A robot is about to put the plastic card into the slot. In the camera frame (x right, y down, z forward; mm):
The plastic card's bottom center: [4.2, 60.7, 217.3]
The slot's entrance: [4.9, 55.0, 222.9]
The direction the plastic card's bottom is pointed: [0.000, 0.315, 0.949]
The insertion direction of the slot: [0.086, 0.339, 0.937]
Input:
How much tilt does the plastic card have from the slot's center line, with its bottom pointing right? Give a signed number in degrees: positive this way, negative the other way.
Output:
-5
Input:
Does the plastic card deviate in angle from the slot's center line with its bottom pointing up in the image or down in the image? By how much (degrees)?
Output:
Up, 1°
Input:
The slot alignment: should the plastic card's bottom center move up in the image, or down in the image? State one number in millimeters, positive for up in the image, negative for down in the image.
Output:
7.3
